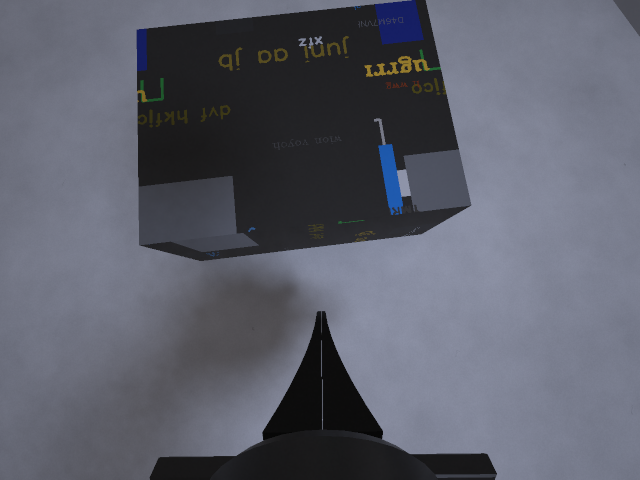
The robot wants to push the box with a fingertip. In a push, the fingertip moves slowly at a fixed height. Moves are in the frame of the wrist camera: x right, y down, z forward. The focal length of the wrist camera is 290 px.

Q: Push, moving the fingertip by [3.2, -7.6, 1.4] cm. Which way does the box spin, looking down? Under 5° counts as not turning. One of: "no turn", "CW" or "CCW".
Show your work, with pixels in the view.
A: The push goes from [321, 315] to [378, 174].
In the view, it goes mostly up.
The center of mass is at [298, 146]. Projected to the push's height, it's at [297, 139].
The push's line passes right of the center of mass.
Pushing up, right of the center of mass, turns it counterclockwise.
Answer: CCW
